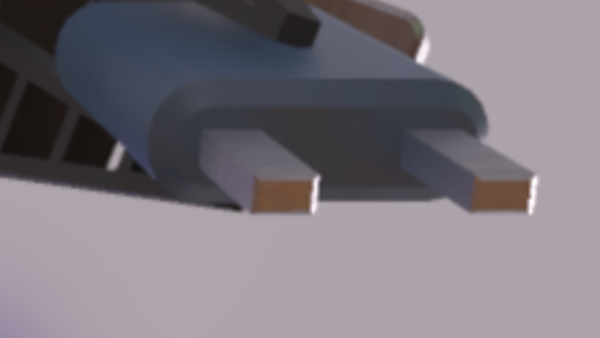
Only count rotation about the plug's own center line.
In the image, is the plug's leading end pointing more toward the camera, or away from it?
toward
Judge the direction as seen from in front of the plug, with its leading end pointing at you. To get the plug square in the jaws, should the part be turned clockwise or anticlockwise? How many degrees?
clockwise, 19°
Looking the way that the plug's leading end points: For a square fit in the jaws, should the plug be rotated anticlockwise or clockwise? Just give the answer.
anticlockwise
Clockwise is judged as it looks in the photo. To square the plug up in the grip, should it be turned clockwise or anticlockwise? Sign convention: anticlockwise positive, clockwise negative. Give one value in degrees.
-19
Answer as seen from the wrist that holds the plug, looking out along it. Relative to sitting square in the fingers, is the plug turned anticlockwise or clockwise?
clockwise
